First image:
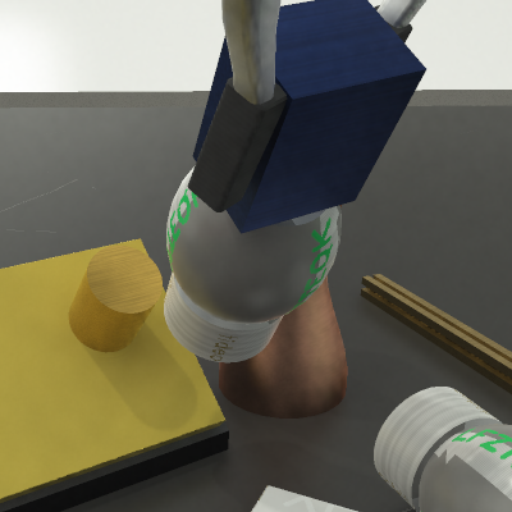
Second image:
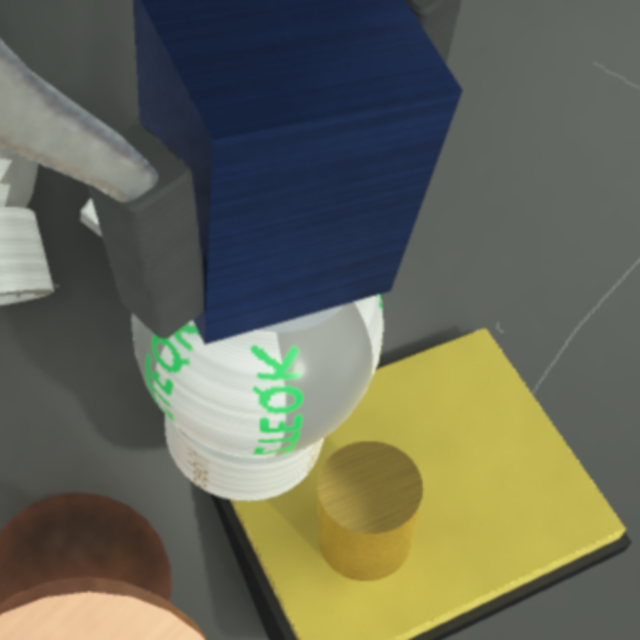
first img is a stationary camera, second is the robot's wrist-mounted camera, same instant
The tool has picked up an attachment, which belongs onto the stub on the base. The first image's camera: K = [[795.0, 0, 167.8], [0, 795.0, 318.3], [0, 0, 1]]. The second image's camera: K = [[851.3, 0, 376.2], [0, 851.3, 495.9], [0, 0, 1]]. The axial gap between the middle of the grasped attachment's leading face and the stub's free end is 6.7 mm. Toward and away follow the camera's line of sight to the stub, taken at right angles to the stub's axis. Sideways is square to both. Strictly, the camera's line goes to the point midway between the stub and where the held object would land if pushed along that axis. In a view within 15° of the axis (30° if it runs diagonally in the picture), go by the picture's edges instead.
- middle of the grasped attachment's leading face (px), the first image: [219, 313]
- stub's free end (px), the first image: [125, 278]
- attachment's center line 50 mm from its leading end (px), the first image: [262, 208]
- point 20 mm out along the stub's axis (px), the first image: [143, 244]
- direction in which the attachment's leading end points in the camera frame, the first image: [-0.16, 0.53, 0.83]
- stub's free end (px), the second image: [370, 486]
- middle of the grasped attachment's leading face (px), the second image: [245, 430]
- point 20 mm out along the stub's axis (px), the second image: [375, 440]
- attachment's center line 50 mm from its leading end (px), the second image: [264, 297]
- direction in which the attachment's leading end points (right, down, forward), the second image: [-0.20, 0.40, 0.89]
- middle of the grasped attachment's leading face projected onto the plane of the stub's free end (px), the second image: [247, 445]
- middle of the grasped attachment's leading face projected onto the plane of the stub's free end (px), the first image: [212, 323]

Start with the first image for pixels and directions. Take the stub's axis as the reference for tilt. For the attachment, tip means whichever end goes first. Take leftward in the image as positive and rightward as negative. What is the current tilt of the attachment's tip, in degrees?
-9°

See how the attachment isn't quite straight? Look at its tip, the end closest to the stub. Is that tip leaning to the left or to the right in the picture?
Right

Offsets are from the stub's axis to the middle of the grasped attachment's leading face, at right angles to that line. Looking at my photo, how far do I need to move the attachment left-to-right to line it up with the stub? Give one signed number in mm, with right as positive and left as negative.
-30.4 mm

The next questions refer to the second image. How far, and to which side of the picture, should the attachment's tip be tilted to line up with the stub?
8° to the right

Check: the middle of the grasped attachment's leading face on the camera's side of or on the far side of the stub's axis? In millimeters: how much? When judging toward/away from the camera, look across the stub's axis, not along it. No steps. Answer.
far side, 11.7 mm

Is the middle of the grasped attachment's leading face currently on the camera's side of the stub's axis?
no
